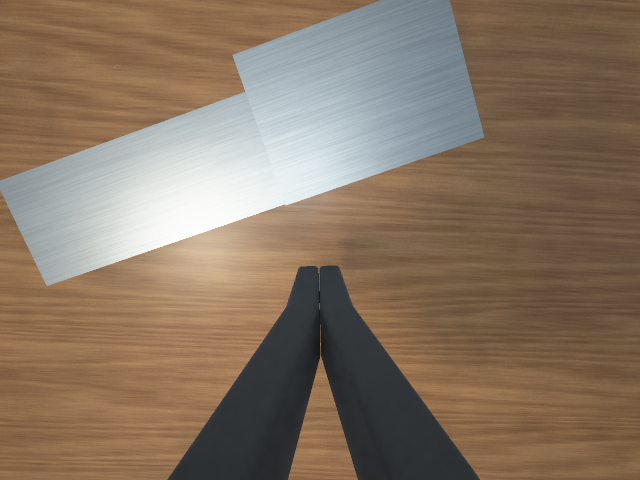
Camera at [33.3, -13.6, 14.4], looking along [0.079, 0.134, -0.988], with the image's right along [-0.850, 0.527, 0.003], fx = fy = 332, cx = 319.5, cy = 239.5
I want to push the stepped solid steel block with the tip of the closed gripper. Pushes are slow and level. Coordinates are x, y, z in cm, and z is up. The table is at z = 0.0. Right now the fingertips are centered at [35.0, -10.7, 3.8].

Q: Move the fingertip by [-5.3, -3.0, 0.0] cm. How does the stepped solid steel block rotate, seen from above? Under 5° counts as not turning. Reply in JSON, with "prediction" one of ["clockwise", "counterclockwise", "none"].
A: {"prediction": "counterclockwise"}

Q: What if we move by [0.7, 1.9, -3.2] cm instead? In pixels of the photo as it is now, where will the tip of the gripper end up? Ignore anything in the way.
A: [328, 312]

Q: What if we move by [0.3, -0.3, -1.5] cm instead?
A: [310, 276]

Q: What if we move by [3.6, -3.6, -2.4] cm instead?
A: [195, 244]

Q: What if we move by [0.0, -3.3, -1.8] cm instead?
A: [273, 204]

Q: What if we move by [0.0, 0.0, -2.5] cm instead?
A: [319, 272]
